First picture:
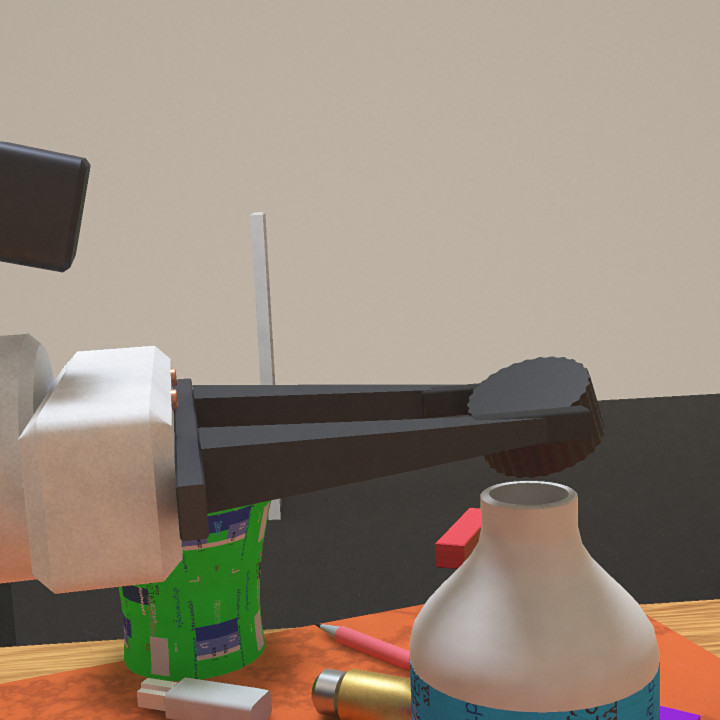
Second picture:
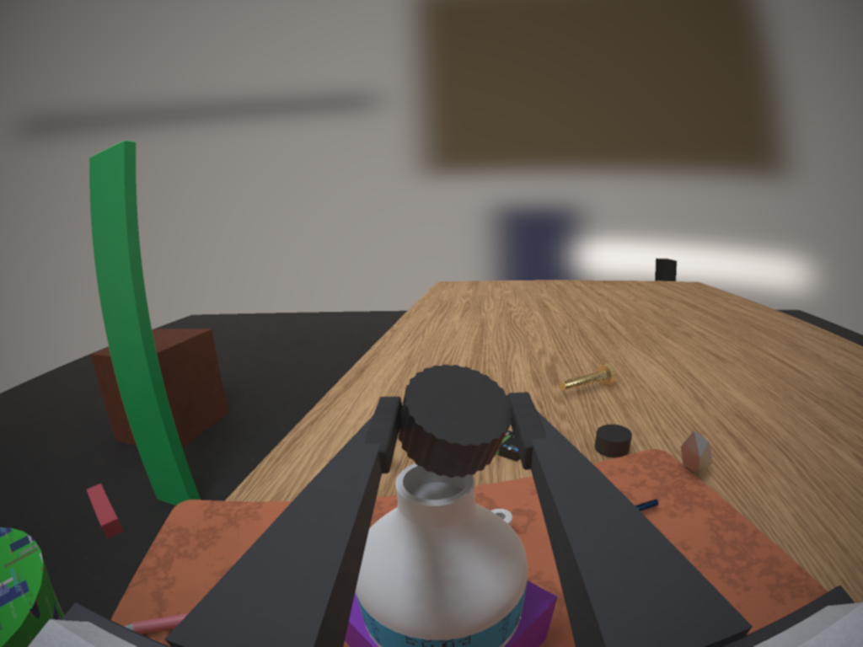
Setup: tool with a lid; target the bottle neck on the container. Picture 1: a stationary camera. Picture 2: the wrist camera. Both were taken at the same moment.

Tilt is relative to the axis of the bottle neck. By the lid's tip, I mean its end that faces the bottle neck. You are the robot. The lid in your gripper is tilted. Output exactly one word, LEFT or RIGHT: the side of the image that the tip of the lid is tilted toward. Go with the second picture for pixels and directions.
LEFT
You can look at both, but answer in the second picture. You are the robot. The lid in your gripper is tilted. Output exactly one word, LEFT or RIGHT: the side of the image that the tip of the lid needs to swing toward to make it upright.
RIGHT
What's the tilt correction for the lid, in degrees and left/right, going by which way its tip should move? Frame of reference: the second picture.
13° right
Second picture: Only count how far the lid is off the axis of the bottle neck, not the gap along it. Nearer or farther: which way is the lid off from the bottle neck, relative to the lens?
Farther
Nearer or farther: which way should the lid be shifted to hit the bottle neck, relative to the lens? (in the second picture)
Nearer
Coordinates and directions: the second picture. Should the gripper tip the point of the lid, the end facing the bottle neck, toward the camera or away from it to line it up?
Toward the camera
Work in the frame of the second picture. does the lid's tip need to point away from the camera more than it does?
no
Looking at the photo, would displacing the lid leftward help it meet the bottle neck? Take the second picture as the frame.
Yes
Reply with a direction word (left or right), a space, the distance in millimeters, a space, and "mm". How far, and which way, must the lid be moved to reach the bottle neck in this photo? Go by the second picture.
left 5 mm
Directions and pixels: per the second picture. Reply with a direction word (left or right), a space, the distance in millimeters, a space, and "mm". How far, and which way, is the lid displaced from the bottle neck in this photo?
right 5 mm
